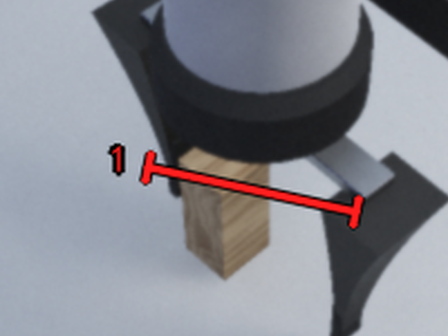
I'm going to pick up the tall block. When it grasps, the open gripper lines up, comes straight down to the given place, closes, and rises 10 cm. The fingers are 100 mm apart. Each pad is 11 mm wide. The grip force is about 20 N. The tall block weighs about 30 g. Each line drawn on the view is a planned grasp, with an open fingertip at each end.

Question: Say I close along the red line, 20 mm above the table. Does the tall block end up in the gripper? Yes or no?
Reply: No
